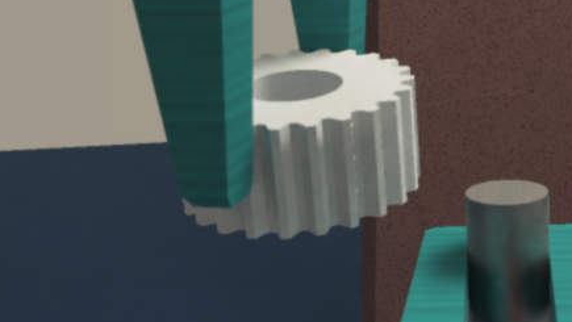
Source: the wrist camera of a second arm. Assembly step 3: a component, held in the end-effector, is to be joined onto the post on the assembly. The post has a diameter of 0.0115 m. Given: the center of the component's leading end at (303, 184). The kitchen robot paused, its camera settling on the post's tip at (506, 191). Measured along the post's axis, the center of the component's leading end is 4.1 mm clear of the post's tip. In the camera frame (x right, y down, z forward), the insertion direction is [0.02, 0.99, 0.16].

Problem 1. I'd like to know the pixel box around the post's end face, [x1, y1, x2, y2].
[465, 179, 548, 204]

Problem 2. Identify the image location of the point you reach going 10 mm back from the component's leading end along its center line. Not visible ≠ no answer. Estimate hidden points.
(296, 111)

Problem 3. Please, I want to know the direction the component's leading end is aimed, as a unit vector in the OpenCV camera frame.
[0.03, 0.96, 0.29]

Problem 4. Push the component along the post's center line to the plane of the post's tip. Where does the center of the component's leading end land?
(305, 214)

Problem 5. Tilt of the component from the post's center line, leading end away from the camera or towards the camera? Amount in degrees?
Away, 8°

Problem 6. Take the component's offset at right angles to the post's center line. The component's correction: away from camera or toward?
Away from the camera.

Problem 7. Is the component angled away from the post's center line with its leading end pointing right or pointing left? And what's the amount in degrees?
Right, 1°
